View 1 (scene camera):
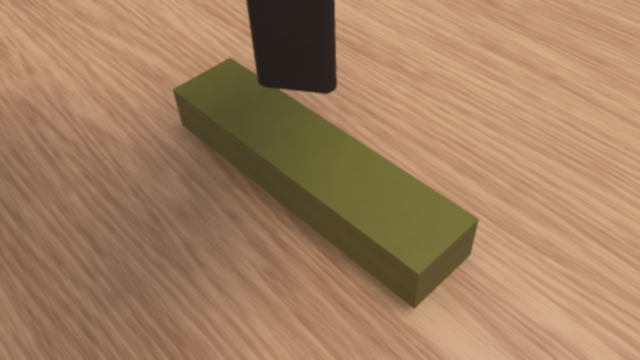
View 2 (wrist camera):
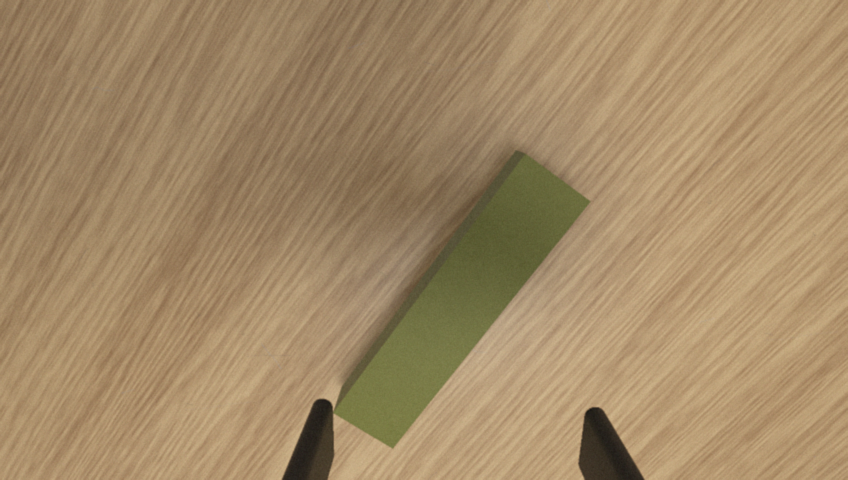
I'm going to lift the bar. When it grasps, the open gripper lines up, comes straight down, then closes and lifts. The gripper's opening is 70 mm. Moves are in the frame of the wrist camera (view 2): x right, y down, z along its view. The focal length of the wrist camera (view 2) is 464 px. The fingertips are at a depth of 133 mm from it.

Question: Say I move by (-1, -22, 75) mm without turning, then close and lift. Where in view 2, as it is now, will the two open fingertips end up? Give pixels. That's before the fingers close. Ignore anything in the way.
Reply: (364, 311) and (520, 315)

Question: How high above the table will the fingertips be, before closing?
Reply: 3 mm

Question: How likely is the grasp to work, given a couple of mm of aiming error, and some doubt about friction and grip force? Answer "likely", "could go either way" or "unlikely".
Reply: likely

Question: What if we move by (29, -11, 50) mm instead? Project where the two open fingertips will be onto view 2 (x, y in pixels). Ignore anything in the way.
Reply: (433, 348) and (612, 354)

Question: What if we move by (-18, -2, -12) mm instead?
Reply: (258, 438) and (526, 446)

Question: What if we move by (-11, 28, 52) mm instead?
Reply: (332, 446) and (509, 452)

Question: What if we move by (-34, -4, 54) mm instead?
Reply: (275, 364) and (448, 369)
